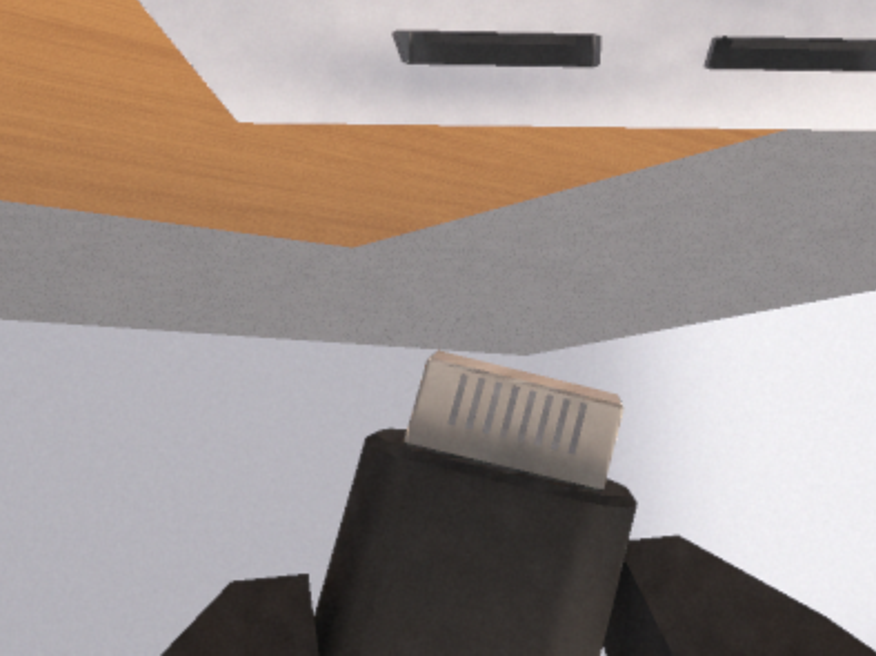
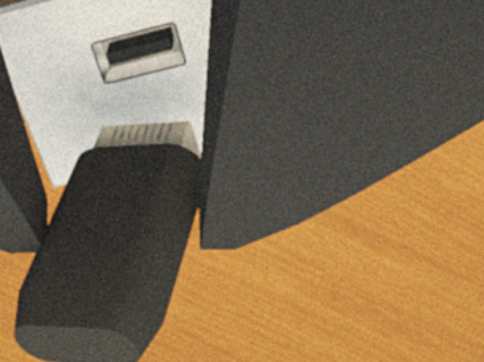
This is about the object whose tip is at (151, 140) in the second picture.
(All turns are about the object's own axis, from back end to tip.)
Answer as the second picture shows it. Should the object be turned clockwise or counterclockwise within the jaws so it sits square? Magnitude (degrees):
15° clockwise
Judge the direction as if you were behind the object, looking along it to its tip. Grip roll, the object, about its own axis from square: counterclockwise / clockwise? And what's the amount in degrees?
15° counterclockwise
